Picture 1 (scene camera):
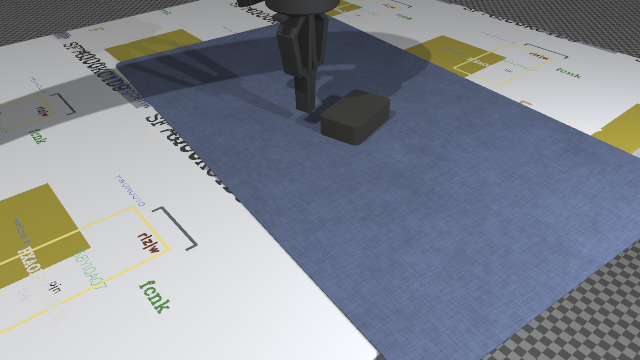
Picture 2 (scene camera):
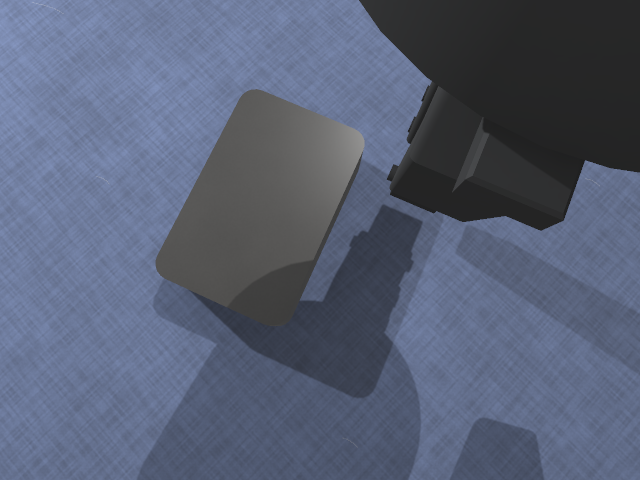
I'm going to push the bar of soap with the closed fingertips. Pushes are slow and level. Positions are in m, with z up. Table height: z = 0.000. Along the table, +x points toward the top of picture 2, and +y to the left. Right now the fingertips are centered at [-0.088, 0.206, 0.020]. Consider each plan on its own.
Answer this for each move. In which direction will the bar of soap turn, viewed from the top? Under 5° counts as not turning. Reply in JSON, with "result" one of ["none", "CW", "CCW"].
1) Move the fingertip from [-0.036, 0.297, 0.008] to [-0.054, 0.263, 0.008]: {"result": "CW"}
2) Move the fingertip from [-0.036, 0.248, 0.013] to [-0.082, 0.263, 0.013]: {"result": "none"}
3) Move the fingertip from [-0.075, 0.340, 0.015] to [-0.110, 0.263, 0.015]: {"result": "CCW"}
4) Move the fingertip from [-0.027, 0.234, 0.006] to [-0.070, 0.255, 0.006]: {"result": "none"}
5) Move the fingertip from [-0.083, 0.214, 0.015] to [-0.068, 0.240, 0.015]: {"result": "CCW"}
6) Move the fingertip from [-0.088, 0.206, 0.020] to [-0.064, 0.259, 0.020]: {"result": "CCW"}
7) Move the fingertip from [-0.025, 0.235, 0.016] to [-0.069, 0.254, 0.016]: {"result": "none"}
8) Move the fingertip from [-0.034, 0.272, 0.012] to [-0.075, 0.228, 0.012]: {"result": "CW"}
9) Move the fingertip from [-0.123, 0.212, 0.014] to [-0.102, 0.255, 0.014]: {"result": "none"}
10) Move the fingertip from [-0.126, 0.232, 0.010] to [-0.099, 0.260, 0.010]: {"result": "none"}
